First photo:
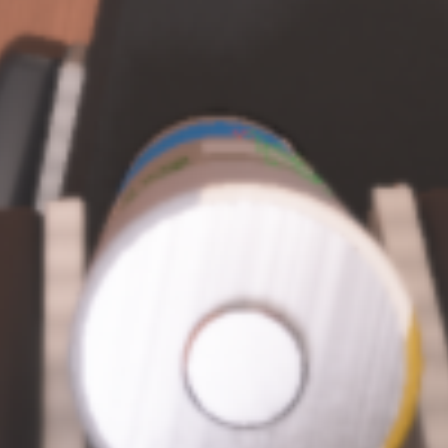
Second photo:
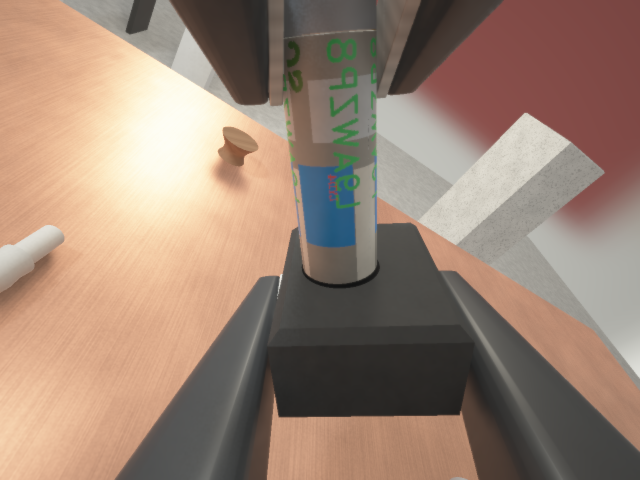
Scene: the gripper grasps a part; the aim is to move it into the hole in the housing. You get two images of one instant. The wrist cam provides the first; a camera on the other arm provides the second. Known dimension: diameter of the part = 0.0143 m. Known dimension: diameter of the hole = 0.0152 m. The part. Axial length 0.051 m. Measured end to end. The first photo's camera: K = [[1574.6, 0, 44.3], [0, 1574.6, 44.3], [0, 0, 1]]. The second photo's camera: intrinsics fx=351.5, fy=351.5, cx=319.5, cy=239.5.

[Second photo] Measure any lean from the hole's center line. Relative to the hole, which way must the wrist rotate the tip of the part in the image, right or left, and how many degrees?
Left, 2 degrees
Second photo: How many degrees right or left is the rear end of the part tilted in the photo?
2° left.
